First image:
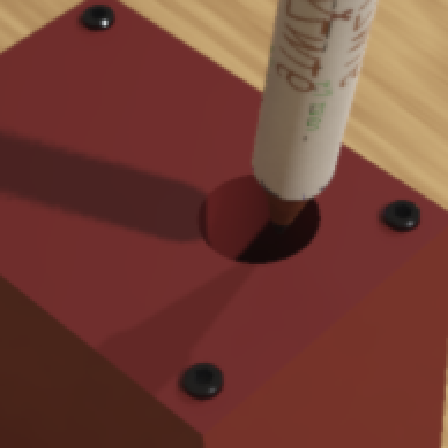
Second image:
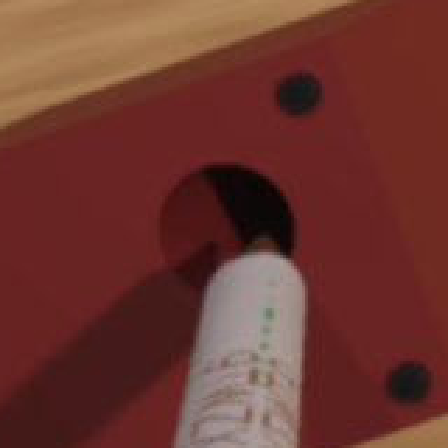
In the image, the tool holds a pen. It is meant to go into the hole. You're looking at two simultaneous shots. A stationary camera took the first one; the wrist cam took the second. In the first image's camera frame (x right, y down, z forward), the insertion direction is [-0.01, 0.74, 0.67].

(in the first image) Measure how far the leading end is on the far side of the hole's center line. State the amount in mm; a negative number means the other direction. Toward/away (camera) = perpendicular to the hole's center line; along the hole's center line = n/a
-5.0
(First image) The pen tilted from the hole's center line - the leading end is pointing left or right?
Left
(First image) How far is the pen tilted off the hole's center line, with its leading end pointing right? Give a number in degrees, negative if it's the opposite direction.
-5.4
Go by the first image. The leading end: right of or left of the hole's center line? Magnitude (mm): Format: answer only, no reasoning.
Right, 2.6 mm
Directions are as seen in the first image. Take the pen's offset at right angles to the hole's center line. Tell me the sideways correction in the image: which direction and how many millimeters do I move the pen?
Left, 2.6 mm
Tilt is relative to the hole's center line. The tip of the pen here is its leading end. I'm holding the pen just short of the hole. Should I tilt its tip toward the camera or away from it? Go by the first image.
Toward the camera.
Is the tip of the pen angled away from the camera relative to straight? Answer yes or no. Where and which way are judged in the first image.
yes
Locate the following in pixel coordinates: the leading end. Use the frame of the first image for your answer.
(279, 230)
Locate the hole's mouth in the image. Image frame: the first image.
(259, 217)
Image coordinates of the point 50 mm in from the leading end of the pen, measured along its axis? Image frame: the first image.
(318, 44)
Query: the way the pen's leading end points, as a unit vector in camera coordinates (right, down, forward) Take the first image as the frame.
[-0.12, 0.49, 0.86]
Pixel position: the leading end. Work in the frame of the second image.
(264, 235)
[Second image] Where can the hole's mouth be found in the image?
(226, 231)
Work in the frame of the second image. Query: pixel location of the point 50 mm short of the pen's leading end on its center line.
(240, 412)
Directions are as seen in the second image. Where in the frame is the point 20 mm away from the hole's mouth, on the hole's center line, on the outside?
(152, 284)
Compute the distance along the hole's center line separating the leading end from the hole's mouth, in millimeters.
2.7 mm
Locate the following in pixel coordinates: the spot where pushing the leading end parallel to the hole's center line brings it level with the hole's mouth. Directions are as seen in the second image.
(273, 229)
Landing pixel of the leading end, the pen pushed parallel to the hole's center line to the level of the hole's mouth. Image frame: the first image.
(279, 244)
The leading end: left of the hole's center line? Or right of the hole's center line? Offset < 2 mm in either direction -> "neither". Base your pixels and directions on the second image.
Right
